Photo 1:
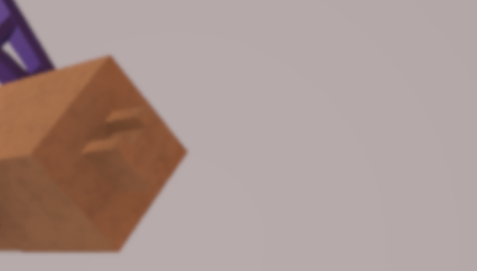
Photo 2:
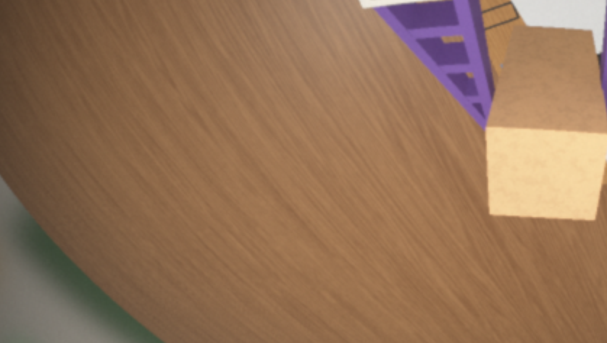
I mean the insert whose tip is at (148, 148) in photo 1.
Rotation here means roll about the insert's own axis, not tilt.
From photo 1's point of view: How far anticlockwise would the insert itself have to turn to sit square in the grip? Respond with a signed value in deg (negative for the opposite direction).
-4
